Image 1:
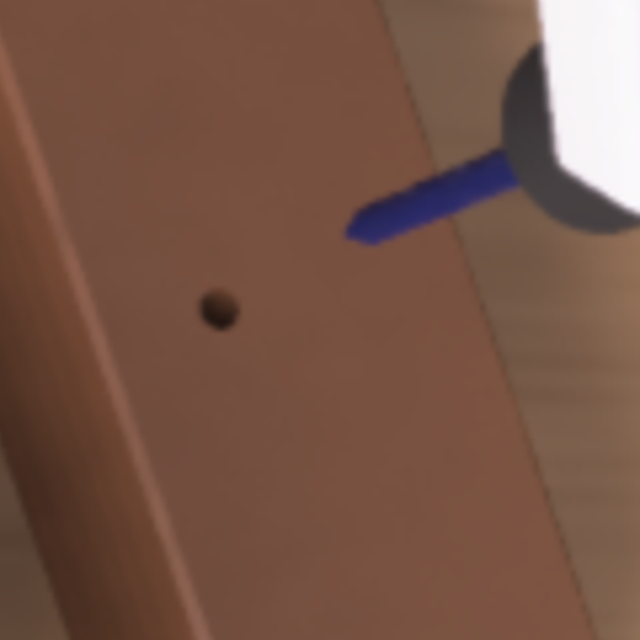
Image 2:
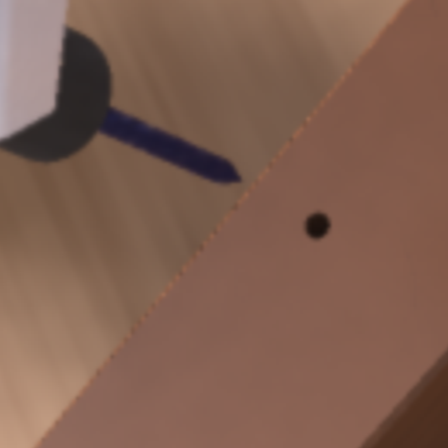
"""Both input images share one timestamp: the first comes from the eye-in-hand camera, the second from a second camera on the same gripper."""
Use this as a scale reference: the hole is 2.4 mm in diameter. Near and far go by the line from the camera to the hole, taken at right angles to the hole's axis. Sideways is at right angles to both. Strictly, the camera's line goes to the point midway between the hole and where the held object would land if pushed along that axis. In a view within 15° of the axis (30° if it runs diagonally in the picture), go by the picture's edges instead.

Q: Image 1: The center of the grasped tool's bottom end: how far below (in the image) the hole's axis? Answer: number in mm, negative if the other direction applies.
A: -1.1
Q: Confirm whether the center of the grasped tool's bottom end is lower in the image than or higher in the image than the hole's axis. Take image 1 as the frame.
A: higher
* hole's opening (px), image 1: (219, 309)
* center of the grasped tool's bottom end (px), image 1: (346, 235)
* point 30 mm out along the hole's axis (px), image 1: (457, 211)
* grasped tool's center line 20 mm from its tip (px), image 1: (516, 164)
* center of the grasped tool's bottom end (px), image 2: (240, 180)
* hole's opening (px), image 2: (317, 225)
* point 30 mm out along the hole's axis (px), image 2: (154, 156)
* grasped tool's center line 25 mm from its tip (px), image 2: (75, 106)
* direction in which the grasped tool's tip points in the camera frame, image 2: [0.59, 0.17, 0.79]
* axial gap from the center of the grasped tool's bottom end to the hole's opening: 17.3 mm
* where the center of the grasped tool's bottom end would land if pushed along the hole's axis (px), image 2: (327, 218)
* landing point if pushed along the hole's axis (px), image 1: (217, 289)
